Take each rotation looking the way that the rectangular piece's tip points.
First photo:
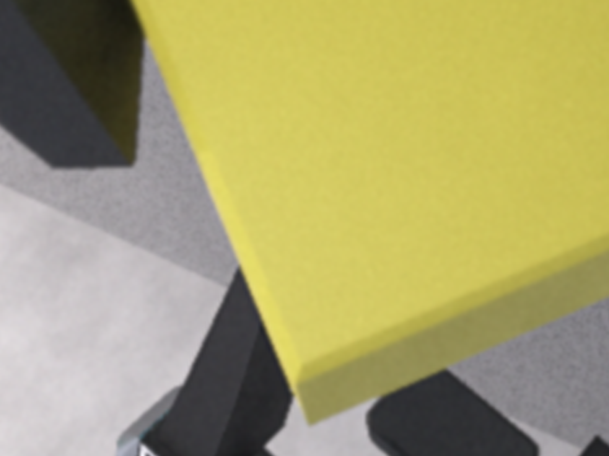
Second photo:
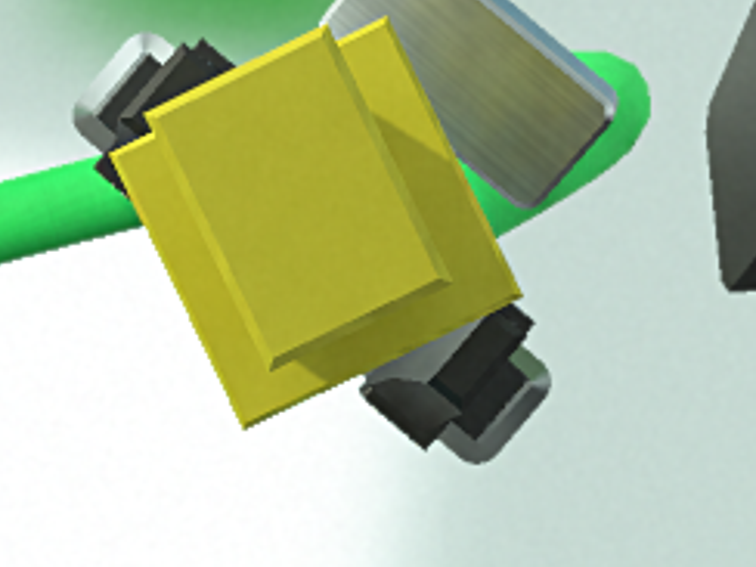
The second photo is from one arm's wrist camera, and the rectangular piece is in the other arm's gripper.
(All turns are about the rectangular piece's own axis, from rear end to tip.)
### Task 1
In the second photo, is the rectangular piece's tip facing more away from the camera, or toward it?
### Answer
Toward
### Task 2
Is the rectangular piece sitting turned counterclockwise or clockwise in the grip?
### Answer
Counterclockwise
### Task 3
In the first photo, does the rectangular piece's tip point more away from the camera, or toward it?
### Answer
Away
